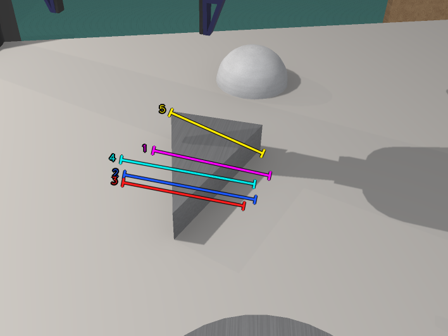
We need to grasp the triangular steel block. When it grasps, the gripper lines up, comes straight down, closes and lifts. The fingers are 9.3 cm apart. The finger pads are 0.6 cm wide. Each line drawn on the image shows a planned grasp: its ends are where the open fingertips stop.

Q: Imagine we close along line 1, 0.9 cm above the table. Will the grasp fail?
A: No.
